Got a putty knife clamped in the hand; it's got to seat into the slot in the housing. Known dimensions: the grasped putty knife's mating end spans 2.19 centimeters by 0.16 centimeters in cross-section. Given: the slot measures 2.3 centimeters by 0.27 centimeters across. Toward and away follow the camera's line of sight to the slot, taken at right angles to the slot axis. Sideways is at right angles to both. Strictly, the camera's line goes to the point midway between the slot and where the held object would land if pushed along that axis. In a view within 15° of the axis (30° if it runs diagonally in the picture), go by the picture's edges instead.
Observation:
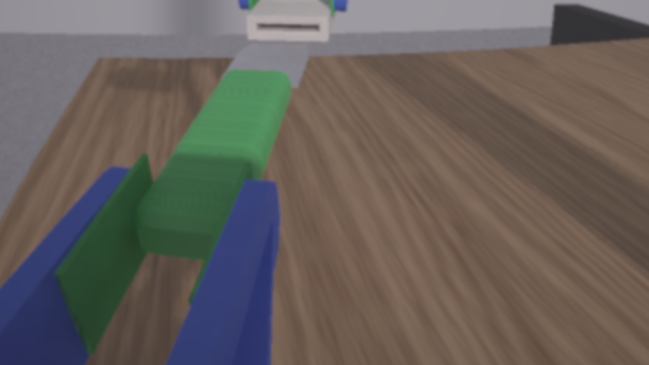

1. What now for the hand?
It's lined up and straight, so guide it straight in.
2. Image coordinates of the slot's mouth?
[287, 28]
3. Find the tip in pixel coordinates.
[278, 45]
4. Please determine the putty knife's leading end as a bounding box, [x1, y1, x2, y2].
[251, 43, 305, 47]
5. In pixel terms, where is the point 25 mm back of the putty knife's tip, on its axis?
[263, 74]
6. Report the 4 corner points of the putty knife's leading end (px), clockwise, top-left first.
[251, 43], [305, 44], [305, 47], [251, 45]
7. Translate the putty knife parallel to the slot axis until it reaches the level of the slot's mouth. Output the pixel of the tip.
[287, 28]
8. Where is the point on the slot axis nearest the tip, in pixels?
[278, 45]
